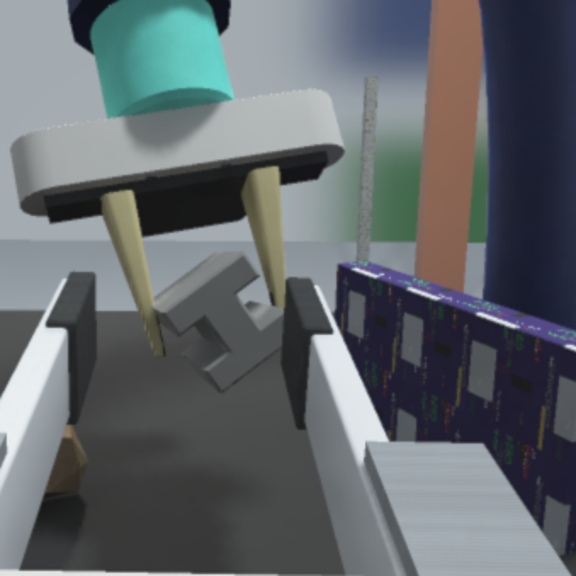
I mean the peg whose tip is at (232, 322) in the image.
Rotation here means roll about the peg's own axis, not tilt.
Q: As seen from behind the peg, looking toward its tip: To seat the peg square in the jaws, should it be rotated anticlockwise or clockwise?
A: anticlockwise

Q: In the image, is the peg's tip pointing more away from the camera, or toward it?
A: toward
